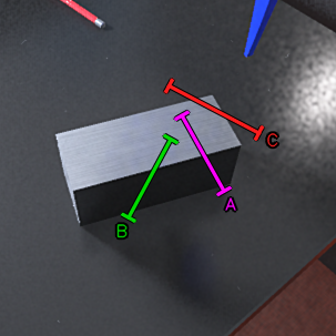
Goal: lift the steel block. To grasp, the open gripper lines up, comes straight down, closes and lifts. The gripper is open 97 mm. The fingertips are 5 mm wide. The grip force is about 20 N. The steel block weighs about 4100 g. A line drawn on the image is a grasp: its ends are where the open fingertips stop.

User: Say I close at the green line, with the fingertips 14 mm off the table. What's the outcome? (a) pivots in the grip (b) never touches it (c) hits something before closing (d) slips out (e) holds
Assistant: c
